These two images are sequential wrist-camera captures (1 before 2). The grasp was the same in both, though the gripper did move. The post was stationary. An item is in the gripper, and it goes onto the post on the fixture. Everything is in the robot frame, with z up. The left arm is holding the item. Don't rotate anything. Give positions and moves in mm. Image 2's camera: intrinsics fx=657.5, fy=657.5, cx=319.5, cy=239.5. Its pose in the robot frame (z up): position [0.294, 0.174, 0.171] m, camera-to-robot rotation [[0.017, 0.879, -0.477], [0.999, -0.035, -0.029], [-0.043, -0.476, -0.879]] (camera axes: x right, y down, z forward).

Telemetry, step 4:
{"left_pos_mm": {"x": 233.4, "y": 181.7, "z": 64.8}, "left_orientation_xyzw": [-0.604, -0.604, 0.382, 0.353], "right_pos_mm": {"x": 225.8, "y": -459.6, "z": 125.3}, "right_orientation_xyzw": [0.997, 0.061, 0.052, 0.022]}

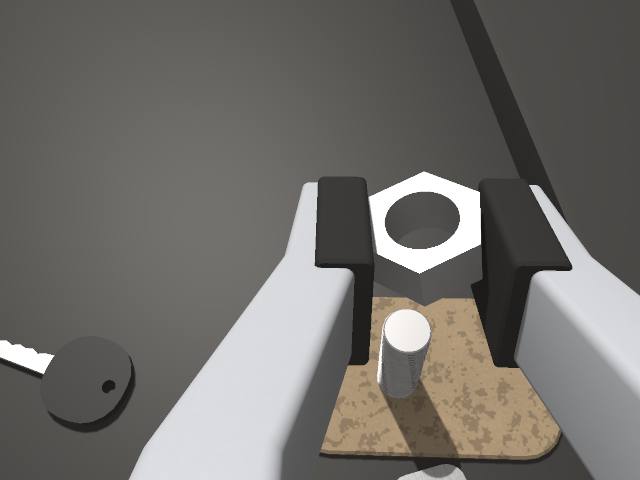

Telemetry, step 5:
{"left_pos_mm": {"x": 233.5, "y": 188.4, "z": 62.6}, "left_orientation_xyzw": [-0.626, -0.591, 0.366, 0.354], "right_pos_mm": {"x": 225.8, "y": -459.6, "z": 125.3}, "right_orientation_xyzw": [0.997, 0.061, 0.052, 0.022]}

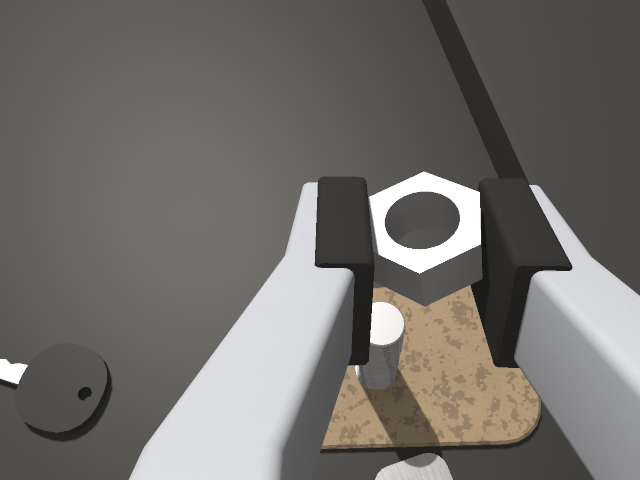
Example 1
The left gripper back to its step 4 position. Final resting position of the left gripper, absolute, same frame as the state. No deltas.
{"x": 233.4, "y": 181.7, "z": 64.8}

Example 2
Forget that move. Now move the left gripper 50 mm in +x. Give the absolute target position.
{"x": 283.5, "y": 188.4, "z": 62.6}

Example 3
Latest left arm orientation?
[-0.626, -0.591, 0.366, 0.354]
